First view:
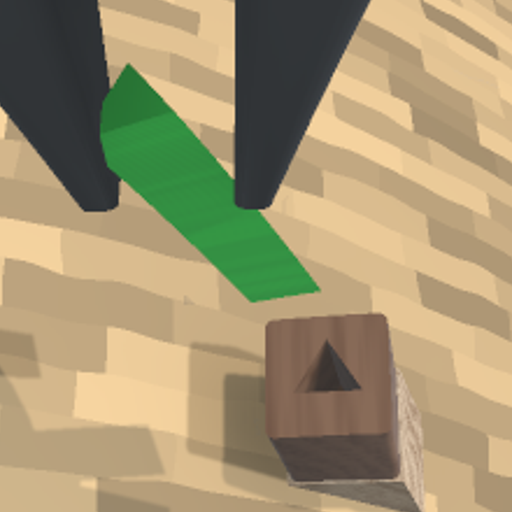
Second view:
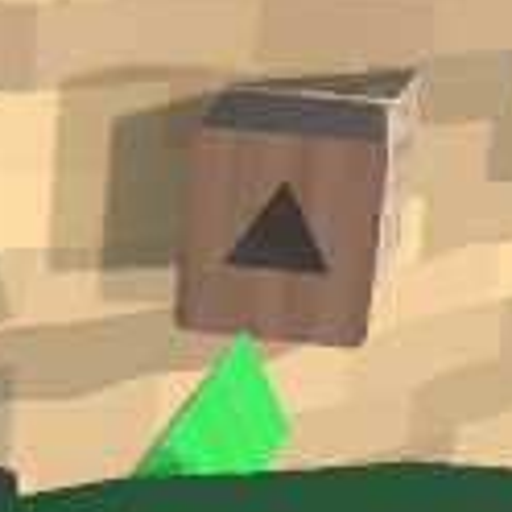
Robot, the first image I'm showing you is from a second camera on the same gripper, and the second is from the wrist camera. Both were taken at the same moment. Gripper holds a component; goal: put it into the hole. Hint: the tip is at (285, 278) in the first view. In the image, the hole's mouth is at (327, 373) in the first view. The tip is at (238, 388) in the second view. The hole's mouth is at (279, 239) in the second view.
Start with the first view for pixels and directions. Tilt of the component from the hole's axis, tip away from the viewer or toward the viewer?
Away

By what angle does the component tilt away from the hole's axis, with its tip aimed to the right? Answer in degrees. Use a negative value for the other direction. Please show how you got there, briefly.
Tip at (285, 278)
30 mm back along its center line: (172, 151)
If it were straight, that would be at (223, 122)
The difference has a component of 58.2 px to the left
At about 10.92 px/mm, that's 58.2 / 10.92 = 5.3 mm
Its rear end leans asin(5.3 / 30) = 10° that way, so its tip points to the right
Answer: 10

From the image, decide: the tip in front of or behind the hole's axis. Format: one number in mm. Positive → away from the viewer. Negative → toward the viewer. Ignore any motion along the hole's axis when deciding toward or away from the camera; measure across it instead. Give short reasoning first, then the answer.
The first view: tip at (285, 278), hole at (327, 373)
The second view: tip at (238, 388), hole at (279, 239)
Let g be the gap along the axis, d the offset away from the first view's camera, and s the offset to the right in the first view
s ≈ -1.0 mm
In the first view it looks 12.9 mm out along the axis: 0.45 g + 0.89 d + 0.01 s = 12.9
In the second view it looks 12.3 mm out along the axis: 0.27 g - 0.87 d - 0.41 s = 12.3
Solving: g = 34.5 mm, d = -3.0 mm
Answer: -3.0

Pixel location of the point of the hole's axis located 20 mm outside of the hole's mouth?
(307, 314)

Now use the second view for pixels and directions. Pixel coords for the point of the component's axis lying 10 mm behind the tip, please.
(200, 442)

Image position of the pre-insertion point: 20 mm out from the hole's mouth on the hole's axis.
(262, 298)

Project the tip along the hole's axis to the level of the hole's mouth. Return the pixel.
(273, 267)

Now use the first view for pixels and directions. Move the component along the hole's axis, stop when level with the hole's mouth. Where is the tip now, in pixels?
(326, 390)
